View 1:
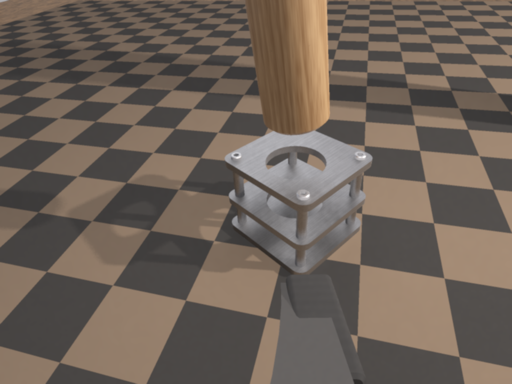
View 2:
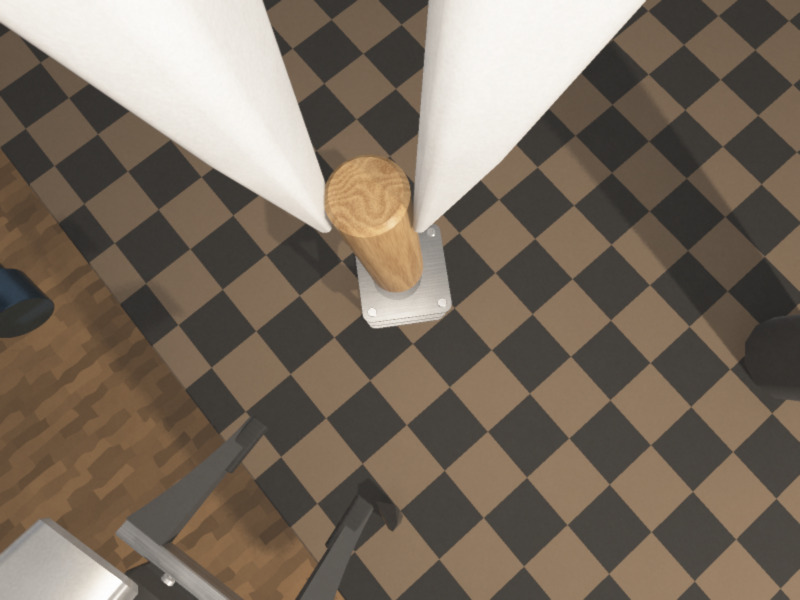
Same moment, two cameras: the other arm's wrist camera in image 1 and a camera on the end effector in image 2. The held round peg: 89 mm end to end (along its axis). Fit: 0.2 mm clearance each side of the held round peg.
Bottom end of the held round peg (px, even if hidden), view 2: (396, 267)
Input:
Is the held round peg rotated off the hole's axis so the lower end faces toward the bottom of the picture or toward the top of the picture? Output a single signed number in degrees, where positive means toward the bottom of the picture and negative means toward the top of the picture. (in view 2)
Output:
2.0
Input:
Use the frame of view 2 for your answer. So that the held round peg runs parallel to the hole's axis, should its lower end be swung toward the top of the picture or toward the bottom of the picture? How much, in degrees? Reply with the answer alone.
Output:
2.0° up
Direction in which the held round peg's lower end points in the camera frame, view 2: [0.11, 0.17, 0.98]
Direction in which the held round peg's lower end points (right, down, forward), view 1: [0.15, 0.77, 0.62]
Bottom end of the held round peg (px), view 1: (296, 120)
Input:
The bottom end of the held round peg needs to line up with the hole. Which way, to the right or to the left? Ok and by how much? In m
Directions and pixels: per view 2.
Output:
0.0000 m
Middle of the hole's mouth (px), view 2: (396, 275)
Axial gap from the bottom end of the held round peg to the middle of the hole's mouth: 0.0213 m
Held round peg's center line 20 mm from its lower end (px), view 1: (292, 75)
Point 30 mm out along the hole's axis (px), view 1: (297, 101)
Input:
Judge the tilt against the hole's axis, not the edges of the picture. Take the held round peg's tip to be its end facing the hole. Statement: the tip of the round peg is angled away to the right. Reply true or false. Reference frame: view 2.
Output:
true
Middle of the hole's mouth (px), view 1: (295, 161)
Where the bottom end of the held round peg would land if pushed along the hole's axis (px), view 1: (295, 161)
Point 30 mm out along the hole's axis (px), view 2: (396, 263)
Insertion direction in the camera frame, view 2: [0.00, 0.14, 0.99]
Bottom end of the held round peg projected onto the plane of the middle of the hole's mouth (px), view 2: (396, 275)
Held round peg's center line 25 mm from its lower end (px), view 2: (390, 253)
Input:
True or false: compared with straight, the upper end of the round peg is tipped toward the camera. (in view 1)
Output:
True
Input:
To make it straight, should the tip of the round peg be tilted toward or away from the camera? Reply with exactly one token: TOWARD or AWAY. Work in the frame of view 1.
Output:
TOWARD
